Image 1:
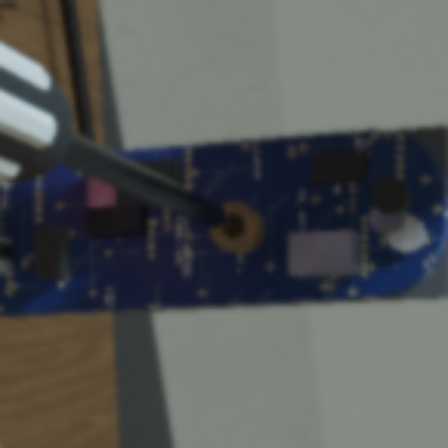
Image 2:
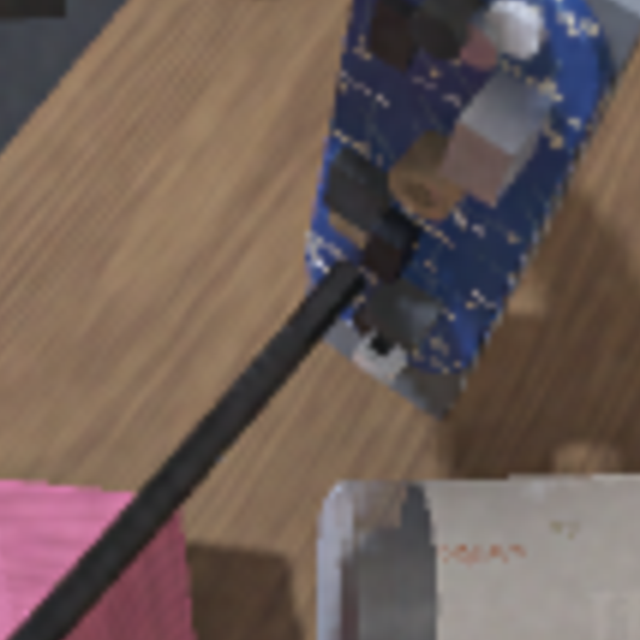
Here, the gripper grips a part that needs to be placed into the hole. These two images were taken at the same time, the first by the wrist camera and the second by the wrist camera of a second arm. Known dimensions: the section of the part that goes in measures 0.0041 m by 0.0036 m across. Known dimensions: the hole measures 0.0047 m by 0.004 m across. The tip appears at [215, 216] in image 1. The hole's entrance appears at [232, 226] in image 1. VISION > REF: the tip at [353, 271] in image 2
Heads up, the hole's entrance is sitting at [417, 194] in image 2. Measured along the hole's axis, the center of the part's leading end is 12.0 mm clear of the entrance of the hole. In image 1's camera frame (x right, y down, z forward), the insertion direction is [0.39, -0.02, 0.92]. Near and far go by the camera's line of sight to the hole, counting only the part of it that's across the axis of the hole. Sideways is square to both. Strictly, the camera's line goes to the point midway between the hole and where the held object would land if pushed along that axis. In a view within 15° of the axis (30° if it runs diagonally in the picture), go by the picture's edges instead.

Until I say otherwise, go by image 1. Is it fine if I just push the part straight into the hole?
Yes. It's lined up and straight, so slide it straight in.
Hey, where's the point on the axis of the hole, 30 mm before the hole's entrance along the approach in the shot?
[184, 204]
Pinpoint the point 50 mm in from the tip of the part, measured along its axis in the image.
[121, 173]
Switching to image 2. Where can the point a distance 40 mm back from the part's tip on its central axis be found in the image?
[104, 562]
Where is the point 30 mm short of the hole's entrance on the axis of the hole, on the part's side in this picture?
[249, 398]
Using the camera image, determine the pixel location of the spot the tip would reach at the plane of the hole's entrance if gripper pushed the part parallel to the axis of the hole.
[416, 193]
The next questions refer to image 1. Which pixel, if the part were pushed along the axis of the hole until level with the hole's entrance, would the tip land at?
[233, 224]
